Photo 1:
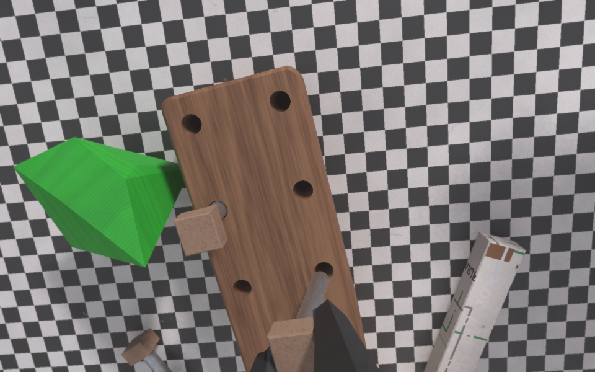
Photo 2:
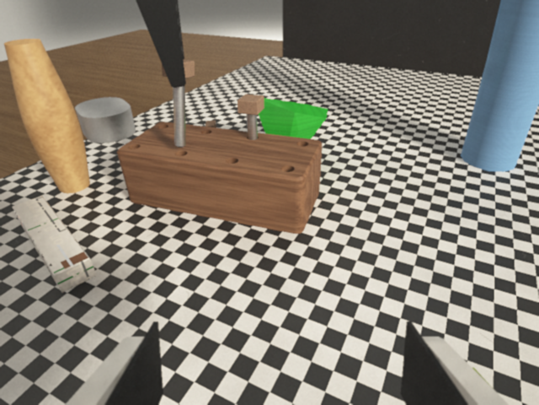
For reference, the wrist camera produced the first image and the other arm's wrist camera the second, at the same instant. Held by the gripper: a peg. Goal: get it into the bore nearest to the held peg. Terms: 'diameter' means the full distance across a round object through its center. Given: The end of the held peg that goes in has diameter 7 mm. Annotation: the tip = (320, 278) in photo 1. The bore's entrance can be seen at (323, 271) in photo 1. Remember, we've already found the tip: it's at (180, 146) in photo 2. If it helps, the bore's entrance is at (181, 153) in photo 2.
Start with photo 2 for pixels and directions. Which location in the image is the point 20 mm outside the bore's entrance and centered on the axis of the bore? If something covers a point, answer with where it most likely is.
(176, 123)
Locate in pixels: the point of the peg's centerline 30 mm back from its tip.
(179, 98)
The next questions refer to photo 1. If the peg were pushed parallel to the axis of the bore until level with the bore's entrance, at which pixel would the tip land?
(320, 273)
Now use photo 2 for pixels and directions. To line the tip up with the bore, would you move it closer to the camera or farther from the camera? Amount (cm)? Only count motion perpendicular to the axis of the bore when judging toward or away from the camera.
closer, 0.18 cm
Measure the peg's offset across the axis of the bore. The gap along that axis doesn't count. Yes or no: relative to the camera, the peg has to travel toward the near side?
Yes
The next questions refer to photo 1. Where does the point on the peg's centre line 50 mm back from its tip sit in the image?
(296, 352)
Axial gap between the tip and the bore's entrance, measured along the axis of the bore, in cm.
0.40 cm
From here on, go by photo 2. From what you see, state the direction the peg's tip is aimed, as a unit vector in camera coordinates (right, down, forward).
[-0.09, 0.88, 0.46]
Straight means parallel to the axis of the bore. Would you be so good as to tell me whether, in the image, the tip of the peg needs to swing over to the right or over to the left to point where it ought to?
It needs to swing 8° over to the right.
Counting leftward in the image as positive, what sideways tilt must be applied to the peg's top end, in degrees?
8°
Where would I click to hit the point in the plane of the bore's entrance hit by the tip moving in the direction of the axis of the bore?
(181, 152)
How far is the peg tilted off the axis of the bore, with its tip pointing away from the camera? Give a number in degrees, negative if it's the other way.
-4
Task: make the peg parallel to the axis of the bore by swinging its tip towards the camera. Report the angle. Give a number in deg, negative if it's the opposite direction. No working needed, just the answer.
-4
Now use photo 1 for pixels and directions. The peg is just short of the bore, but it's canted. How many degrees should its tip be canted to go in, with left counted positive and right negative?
+8°
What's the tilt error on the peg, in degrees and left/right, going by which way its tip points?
8° right
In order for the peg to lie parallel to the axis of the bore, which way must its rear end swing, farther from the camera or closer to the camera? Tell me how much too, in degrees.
farther, 2°
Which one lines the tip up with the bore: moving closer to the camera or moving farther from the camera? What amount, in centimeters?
closer, 0.12 cm
